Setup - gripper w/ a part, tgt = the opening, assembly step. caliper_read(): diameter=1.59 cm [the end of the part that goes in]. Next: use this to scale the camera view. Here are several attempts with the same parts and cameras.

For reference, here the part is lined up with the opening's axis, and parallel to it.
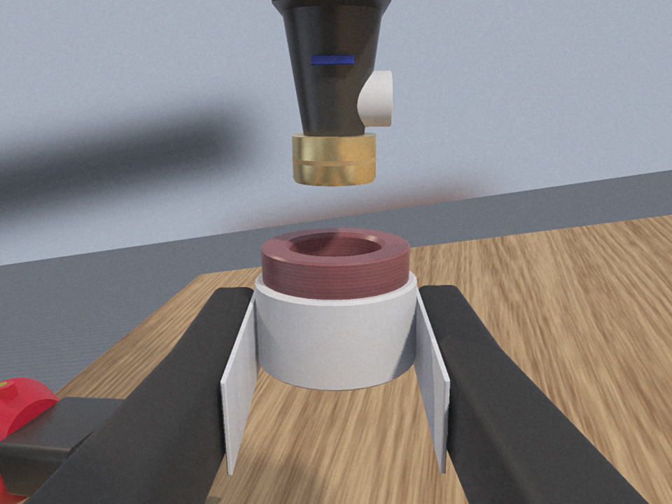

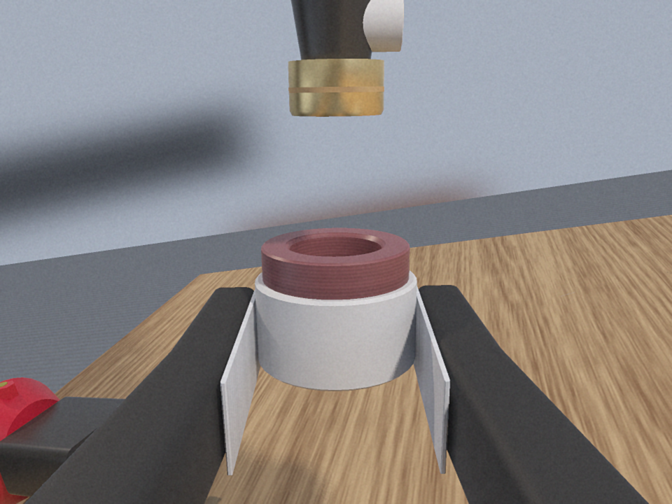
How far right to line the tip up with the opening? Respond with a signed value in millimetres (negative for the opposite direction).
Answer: -0.5
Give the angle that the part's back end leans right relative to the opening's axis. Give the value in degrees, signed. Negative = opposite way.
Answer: 0.0
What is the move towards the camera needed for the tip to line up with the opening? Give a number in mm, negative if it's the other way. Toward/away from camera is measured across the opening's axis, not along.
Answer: -11.5
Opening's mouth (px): (335, 243)
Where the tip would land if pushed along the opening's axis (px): (338, 259)

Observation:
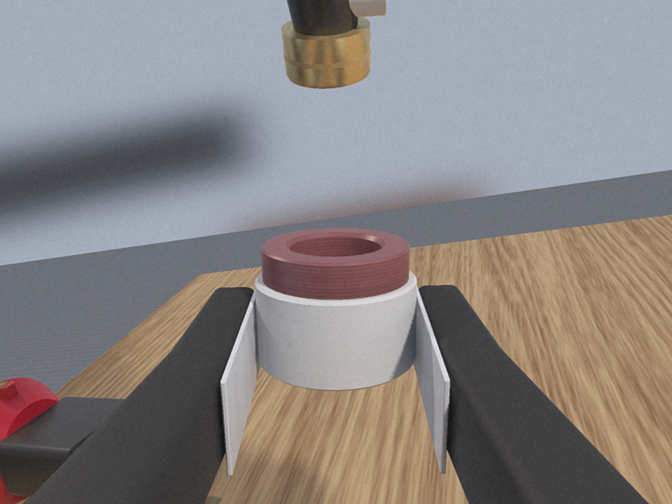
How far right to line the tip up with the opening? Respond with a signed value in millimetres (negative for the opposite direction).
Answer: 0.8
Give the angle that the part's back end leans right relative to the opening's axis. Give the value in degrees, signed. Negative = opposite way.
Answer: -2.8
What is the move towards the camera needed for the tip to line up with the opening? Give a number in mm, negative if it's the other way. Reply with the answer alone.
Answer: 1.8
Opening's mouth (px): (335, 243)
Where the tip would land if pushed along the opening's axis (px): (331, 241)

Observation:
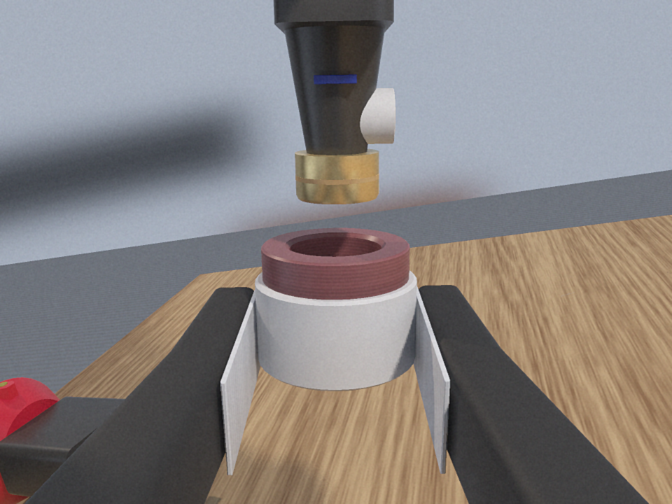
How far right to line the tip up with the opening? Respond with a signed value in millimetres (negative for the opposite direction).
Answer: -0.5
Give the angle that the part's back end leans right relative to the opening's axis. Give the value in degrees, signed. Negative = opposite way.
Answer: -0.3
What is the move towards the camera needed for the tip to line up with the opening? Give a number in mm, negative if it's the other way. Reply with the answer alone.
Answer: -0.5
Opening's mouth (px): (335, 243)
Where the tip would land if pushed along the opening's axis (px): (338, 244)

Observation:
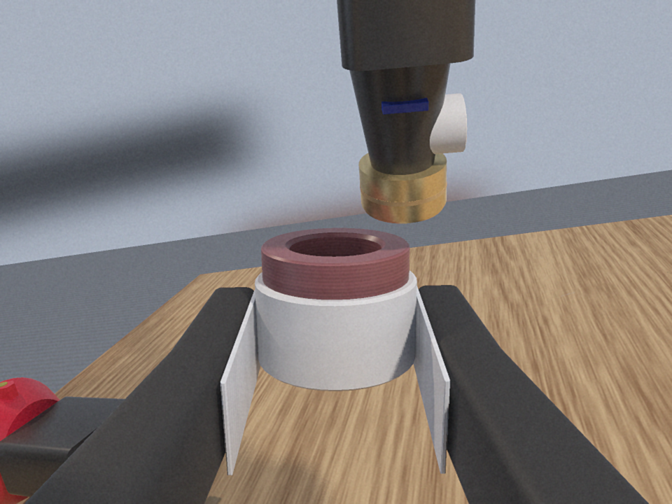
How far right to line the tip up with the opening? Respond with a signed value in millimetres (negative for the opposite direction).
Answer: -13.1
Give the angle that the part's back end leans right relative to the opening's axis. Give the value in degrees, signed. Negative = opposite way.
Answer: -3.3
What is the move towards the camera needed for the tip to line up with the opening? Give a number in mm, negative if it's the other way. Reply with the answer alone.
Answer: -2.4
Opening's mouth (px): (335, 243)
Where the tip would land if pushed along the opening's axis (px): (402, 246)

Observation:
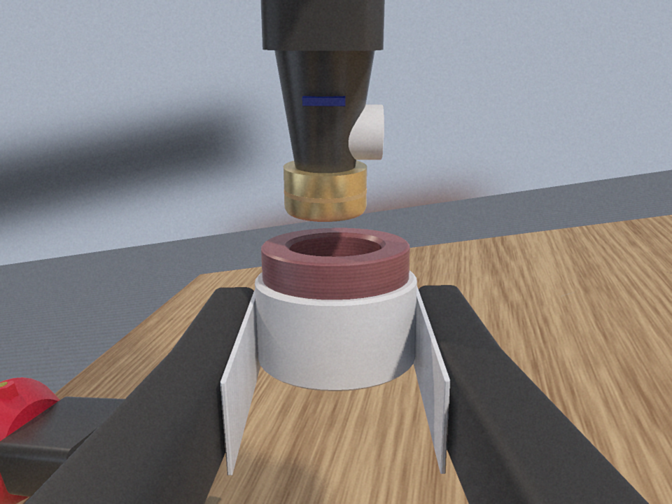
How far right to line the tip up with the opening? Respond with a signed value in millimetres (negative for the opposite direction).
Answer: 1.9
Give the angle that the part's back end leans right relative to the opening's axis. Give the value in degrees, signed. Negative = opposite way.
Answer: 0.8
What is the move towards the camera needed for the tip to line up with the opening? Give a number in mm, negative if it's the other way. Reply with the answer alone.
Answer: 0.3
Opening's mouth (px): (335, 243)
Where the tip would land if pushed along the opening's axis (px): (325, 243)

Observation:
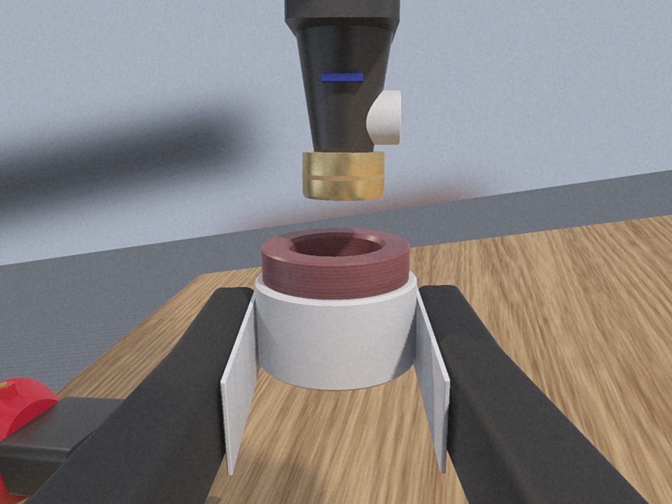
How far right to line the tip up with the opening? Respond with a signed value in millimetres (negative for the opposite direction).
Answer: -1.6
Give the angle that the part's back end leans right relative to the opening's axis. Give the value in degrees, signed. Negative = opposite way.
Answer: 0.9
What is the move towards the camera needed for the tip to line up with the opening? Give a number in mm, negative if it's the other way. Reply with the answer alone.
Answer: 1.2
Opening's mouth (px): (335, 243)
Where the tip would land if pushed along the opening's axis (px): (343, 242)
